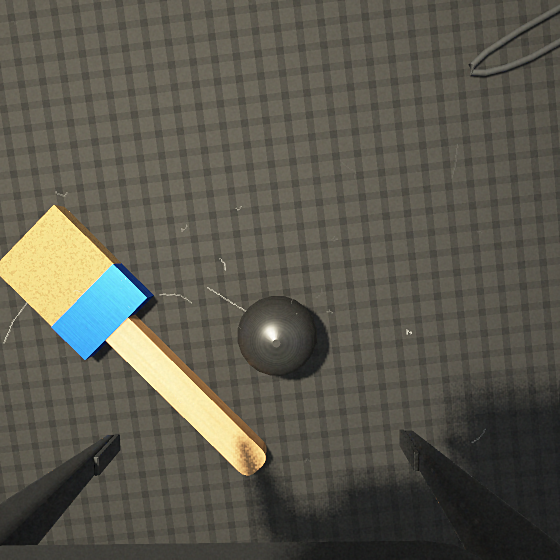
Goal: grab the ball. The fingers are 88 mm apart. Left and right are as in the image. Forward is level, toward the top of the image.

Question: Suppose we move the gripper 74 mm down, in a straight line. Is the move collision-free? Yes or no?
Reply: Yes
